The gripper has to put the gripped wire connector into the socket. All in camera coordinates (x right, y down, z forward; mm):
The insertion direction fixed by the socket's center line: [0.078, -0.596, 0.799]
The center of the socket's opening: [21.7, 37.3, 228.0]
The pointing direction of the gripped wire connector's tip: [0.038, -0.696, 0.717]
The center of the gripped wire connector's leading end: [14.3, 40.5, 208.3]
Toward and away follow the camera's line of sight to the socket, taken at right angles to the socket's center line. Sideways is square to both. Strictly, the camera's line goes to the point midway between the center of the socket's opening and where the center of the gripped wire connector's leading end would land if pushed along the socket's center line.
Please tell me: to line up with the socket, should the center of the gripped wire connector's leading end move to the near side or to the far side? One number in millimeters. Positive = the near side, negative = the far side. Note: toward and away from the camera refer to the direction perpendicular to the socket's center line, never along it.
-9.4
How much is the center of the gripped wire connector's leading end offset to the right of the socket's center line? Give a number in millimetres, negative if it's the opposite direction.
-5.6
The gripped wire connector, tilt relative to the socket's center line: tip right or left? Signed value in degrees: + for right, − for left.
-2
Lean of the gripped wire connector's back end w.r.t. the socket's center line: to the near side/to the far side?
far side
